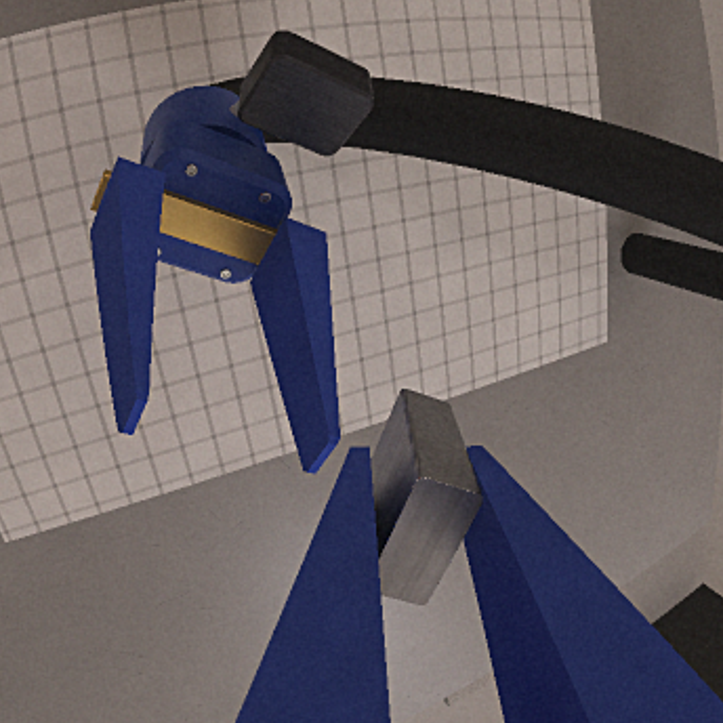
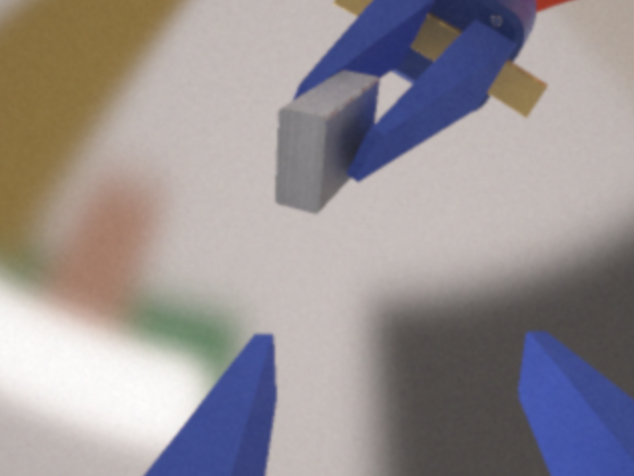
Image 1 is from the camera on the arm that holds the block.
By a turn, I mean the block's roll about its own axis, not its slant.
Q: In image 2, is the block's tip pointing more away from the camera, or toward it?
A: Toward
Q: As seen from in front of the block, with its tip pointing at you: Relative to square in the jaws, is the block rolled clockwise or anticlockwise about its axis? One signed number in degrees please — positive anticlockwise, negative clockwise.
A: 20
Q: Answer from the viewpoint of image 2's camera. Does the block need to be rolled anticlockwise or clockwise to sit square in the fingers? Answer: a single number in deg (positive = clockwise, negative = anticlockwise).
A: 20
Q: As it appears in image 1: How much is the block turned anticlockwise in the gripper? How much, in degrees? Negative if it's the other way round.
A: -20
